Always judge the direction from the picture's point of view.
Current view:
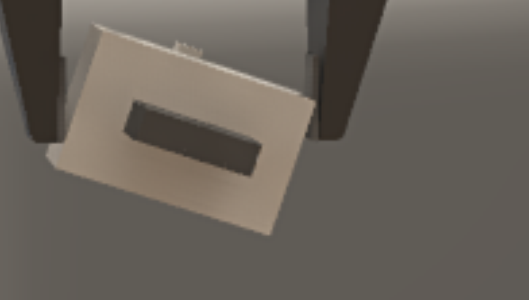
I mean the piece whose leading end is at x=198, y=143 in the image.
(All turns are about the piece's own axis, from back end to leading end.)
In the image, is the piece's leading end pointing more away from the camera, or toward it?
toward

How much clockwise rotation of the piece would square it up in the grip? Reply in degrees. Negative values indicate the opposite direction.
-18
